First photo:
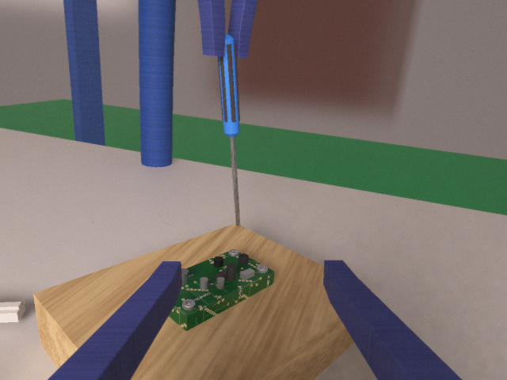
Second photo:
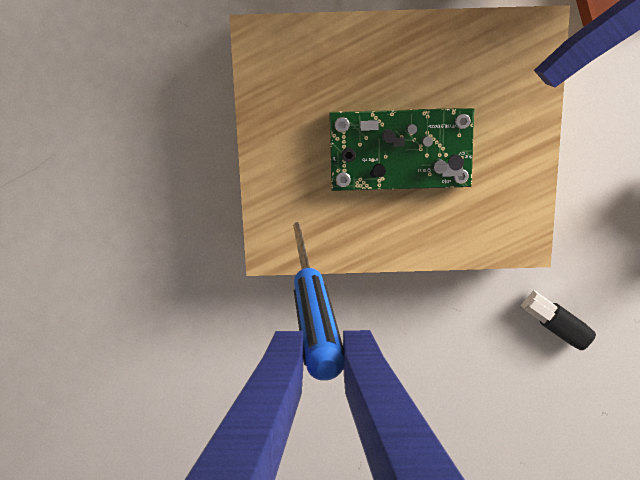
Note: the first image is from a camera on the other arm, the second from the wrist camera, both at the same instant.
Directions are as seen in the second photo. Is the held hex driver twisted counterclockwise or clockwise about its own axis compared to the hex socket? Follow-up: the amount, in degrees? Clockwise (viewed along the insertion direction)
Hard to tell from this view: somewhere between 30.0° clockwise and 3.0° counterclockwise. A closer look or another angle would help.
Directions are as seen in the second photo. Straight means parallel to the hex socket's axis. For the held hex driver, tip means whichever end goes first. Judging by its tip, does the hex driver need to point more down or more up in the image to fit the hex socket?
down
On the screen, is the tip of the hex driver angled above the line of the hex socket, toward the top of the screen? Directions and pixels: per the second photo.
Yes
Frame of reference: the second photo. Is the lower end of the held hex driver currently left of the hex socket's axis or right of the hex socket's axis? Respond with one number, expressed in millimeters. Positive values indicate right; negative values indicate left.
-24.1
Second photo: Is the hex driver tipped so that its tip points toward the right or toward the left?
Its tip points toward the left.
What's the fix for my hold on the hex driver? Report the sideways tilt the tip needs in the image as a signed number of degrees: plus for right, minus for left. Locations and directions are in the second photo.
5.9°
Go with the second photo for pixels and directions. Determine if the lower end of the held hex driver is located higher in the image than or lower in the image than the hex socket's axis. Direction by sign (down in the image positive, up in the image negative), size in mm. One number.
+31.9
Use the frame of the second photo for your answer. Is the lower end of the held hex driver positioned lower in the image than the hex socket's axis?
yes
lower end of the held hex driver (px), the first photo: (238, 225)
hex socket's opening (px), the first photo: (243, 255)
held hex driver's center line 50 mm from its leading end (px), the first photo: (233, 157)
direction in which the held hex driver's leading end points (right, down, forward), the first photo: [0.04, 0.93, 0.37]
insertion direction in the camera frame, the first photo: [-0.07, 0.93, 0.35]
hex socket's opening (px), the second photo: (348, 155)
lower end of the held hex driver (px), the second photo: (296, 225)
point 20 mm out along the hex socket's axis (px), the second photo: (351, 161)
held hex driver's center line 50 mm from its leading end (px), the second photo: (304, 263)
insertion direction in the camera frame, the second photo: [-0.01, -0.25, 0.97]
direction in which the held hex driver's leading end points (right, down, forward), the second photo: [-0.11, -0.31, 0.94]
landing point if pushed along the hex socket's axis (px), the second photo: (296, 224)
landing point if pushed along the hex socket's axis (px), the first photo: (238, 227)
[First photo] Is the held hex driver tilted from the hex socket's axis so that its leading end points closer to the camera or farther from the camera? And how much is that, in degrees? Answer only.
farther, 1.5°
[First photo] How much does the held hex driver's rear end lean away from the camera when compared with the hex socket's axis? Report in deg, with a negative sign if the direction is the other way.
-1.5
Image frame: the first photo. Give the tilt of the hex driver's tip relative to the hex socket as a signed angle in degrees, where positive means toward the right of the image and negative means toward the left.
+6.7°
